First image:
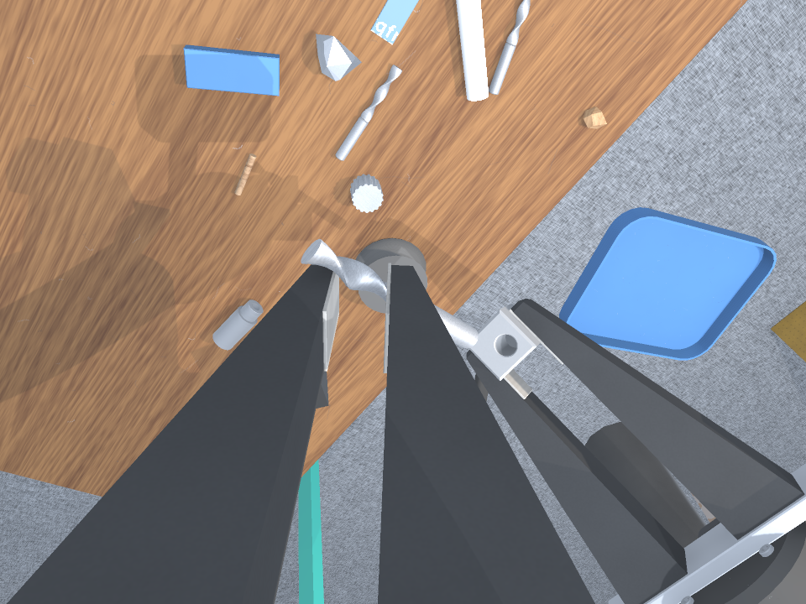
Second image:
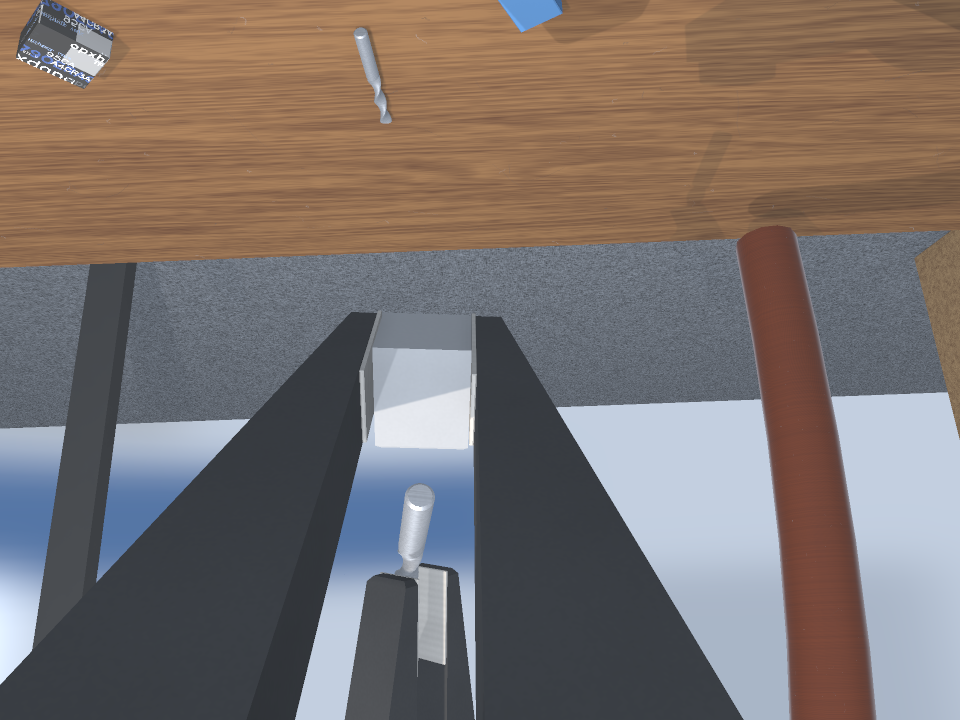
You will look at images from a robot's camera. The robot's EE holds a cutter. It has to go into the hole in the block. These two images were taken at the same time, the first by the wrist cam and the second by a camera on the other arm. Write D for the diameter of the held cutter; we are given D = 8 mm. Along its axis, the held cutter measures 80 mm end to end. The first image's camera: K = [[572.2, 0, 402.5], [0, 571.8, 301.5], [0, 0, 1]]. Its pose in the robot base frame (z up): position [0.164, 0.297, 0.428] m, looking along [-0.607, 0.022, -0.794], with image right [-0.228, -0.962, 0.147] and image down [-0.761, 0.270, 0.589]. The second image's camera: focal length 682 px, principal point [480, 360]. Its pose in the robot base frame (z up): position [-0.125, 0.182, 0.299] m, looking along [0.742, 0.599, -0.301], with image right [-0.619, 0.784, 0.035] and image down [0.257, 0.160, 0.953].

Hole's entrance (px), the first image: [505, 345]
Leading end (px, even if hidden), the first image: [469, 338]
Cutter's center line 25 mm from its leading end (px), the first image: [430, 317]
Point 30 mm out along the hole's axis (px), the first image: [487, 360]
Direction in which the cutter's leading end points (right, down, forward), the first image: [0.58, 0.32, 0.75]
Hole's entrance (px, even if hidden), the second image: [415, 430]
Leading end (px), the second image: [420, 495]
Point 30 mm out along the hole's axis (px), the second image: [415, 533]
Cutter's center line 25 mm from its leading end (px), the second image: [413, 533]
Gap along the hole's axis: 25.7 mm
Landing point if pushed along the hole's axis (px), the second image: [420, 410]
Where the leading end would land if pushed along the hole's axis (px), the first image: [486, 328]
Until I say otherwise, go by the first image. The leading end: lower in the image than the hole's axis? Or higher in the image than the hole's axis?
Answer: Higher
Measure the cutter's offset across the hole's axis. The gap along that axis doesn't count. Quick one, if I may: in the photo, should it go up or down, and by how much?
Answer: Down, 6.4 mm
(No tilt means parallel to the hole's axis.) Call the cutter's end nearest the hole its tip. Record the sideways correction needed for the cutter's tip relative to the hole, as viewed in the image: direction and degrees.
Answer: Left, 16°
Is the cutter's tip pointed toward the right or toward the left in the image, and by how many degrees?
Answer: Toward the right, 16°
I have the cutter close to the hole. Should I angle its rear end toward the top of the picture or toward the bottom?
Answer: Bottom
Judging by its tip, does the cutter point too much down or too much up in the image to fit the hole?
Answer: down
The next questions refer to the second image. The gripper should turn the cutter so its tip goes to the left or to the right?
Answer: So the tip goes to the left.
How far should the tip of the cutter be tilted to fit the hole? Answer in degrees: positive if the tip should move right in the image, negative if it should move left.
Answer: -4°
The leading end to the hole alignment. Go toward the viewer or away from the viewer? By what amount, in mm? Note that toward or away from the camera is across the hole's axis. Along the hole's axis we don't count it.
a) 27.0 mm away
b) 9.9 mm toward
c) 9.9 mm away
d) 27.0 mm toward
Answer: b
